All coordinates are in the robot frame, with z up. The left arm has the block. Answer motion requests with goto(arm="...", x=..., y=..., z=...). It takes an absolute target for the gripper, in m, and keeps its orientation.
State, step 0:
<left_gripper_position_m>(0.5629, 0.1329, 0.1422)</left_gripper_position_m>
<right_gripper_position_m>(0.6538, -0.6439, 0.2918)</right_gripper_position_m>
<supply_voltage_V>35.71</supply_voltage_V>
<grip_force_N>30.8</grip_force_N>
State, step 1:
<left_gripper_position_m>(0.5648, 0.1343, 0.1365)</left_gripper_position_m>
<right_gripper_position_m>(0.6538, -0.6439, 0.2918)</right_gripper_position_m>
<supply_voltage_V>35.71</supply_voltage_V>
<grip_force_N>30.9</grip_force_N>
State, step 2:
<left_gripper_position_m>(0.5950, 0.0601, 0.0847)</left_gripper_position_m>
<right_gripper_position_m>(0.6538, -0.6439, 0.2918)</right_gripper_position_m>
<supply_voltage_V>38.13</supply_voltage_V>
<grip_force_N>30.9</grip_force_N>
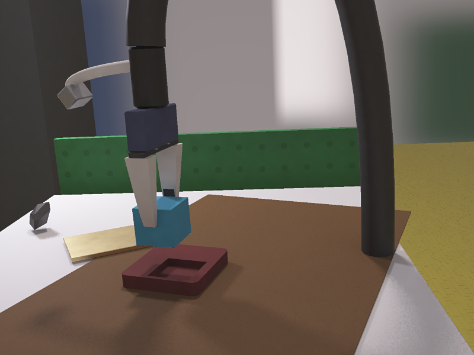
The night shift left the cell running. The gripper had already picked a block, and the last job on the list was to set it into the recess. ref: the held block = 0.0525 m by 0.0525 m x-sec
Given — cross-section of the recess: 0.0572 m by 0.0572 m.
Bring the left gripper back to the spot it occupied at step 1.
goto(arm="left", x=0.5648, y=0.1343, z=0.1365)

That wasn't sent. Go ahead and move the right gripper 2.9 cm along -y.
goto(arm="right", x=0.6538, y=-0.6729, z=0.2918)

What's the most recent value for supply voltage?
38.13 V
